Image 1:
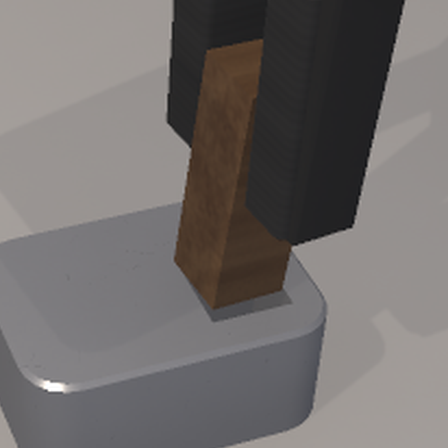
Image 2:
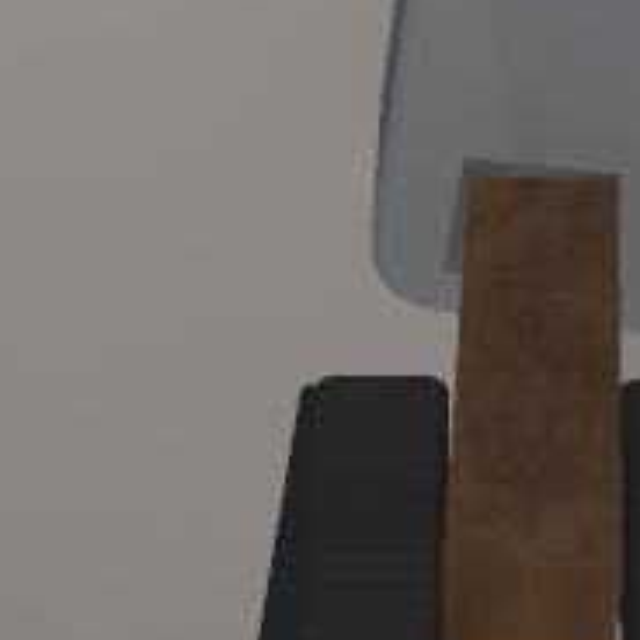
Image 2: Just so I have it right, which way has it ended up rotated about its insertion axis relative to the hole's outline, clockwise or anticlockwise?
Anticlockwise
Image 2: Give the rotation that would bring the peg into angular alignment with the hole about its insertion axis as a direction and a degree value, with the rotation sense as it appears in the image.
clockwise 8 deg
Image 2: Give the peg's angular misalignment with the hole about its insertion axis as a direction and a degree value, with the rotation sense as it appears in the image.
anticlockwise 8 deg
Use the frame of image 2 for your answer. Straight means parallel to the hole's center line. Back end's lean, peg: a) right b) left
b
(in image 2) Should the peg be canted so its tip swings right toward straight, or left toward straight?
Left
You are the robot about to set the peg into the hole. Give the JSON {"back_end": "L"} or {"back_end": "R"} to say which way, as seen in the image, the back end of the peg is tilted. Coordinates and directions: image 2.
{"back_end": "L"}
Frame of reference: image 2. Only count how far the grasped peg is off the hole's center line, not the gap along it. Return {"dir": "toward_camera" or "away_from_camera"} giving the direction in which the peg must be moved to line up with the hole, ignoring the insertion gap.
{"dir": "away_from_camera"}
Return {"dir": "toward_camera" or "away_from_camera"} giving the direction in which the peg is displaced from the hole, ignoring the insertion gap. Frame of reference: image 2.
{"dir": "toward_camera"}
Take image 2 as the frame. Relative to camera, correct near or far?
Far
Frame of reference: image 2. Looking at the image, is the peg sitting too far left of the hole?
No
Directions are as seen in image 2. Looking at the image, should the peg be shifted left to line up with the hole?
Yes
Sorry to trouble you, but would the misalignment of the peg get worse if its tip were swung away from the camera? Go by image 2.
No
